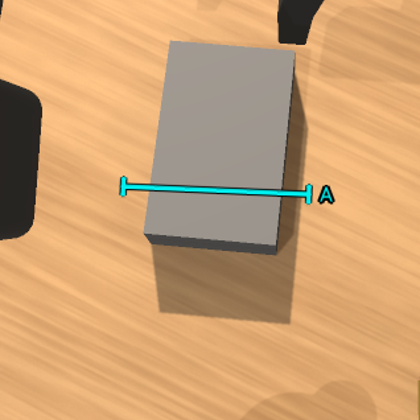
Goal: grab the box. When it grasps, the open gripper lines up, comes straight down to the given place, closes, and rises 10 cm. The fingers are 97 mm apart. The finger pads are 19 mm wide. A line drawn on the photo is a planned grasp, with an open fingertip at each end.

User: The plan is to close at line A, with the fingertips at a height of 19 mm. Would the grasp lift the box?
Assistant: Yes.
